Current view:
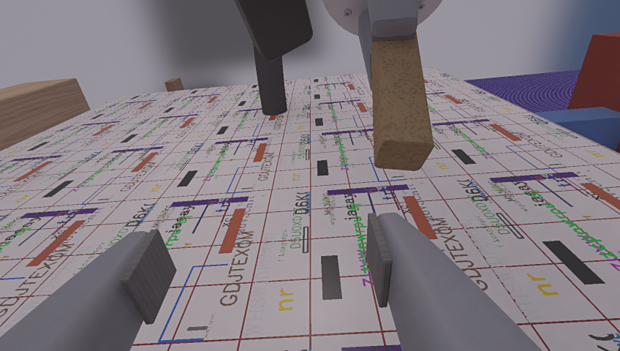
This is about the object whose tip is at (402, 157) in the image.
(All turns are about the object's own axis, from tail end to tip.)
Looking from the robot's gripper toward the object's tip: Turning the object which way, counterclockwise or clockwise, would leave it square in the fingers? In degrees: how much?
clockwise, 9°
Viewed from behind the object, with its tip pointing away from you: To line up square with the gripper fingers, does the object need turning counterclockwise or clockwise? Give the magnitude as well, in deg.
clockwise, 9°
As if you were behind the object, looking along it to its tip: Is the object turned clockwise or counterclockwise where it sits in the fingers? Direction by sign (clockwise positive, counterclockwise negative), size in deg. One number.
-9
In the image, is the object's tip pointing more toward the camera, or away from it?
toward
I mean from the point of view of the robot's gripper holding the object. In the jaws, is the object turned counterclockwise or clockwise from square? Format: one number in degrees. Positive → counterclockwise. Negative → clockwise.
9
